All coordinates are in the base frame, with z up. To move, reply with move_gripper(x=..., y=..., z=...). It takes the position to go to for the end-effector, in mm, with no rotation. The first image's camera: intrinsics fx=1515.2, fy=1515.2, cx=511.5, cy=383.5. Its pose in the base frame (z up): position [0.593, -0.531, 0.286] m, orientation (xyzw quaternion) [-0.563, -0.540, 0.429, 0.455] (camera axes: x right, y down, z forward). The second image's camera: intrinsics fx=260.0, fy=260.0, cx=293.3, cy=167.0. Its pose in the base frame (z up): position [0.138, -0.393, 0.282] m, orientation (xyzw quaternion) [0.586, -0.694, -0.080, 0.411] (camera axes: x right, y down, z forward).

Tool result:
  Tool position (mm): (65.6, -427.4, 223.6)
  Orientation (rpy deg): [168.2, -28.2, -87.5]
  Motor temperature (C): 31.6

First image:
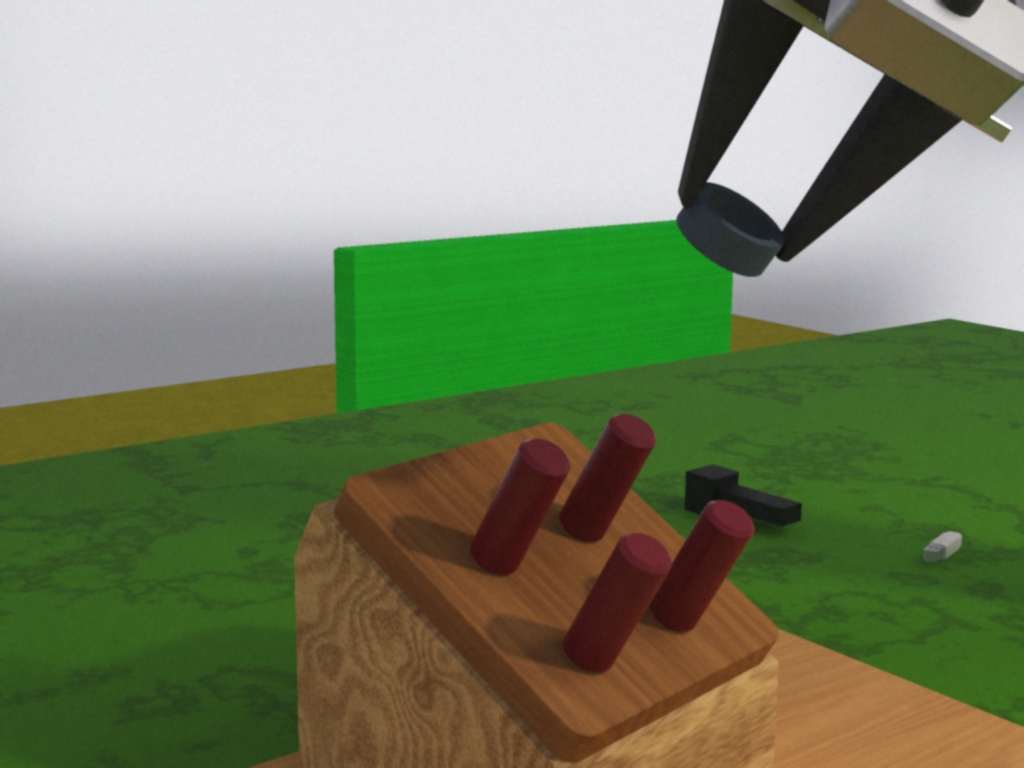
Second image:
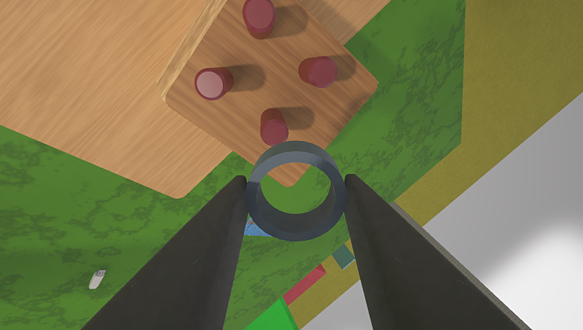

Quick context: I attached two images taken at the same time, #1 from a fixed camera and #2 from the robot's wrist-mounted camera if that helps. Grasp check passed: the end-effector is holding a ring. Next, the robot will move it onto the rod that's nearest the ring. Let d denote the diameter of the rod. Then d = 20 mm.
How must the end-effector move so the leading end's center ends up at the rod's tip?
move_gripper(x=37.6, y=-452.1, z=149.9)
